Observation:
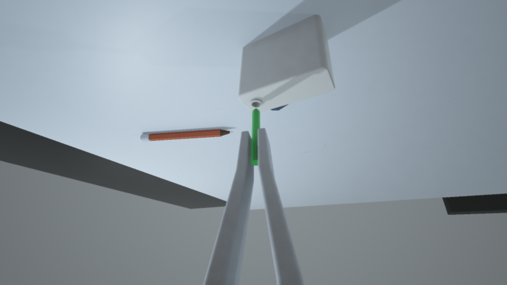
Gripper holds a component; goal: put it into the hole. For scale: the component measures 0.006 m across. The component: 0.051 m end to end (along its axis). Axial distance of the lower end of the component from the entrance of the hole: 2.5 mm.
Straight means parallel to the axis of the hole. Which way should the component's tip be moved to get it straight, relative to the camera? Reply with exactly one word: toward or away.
toward
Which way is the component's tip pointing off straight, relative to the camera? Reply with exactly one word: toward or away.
away
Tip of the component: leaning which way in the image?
Left
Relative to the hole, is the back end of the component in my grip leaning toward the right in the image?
Yes
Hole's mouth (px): (256, 104)
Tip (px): (256, 109)
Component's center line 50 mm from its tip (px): (256, 162)
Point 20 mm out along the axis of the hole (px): (255, 127)
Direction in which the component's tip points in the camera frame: [0.00, -0.75, 0.66]
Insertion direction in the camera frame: [0.03, -0.89, 0.45]
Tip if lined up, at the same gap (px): (255, 107)
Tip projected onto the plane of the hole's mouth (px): (256, 106)
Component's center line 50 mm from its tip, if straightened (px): (253, 171)
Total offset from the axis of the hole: 2.5 mm
